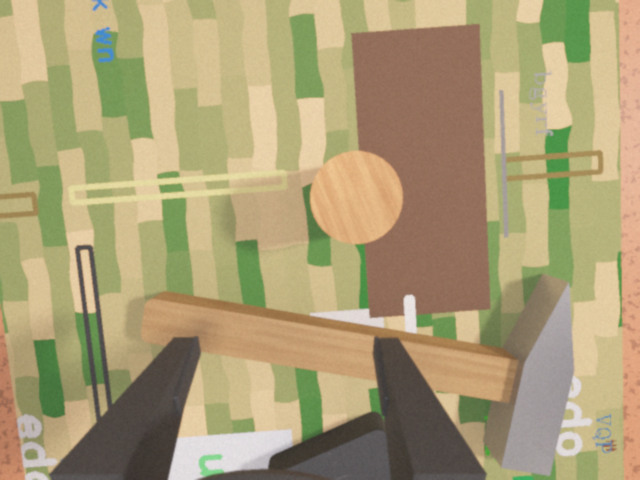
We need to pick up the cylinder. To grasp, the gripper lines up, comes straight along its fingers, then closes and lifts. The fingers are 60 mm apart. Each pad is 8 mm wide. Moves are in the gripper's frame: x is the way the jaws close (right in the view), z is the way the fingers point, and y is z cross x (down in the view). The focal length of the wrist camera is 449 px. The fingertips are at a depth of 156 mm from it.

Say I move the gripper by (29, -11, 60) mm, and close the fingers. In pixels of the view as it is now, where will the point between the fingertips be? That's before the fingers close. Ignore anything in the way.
(358, 232)

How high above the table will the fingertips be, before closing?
70 mm

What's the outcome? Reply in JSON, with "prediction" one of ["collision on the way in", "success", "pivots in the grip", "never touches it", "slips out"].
{"prediction": "never touches it"}

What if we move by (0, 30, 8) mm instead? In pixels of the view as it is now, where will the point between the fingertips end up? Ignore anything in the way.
(290, 386)

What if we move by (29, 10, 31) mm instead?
(361, 308)

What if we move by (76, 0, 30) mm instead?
(479, 293)

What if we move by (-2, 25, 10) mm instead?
(286, 372)

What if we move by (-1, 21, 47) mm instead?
(291, 305)

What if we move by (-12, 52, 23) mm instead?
(267, 394)
